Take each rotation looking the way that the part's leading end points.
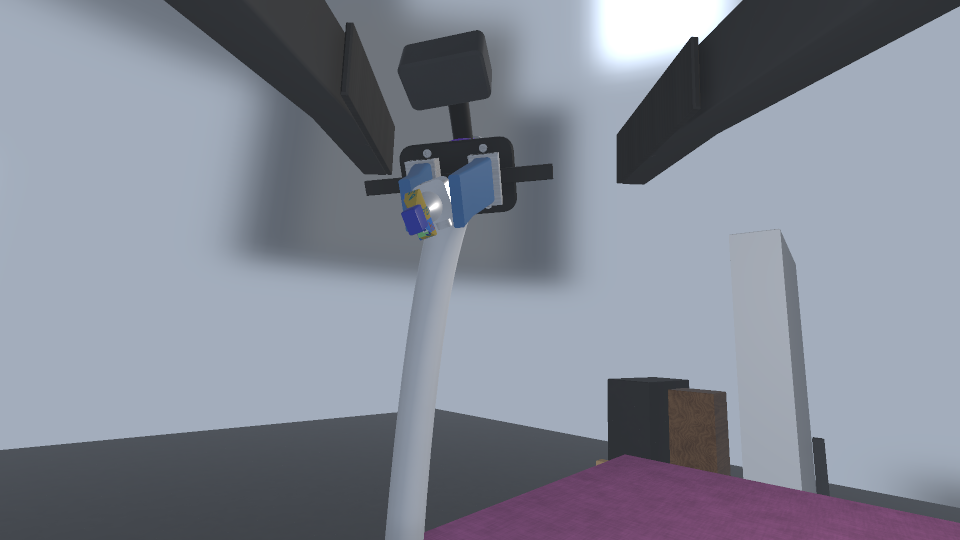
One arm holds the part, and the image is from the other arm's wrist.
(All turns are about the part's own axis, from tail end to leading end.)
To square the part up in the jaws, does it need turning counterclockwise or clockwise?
Counterclockwise
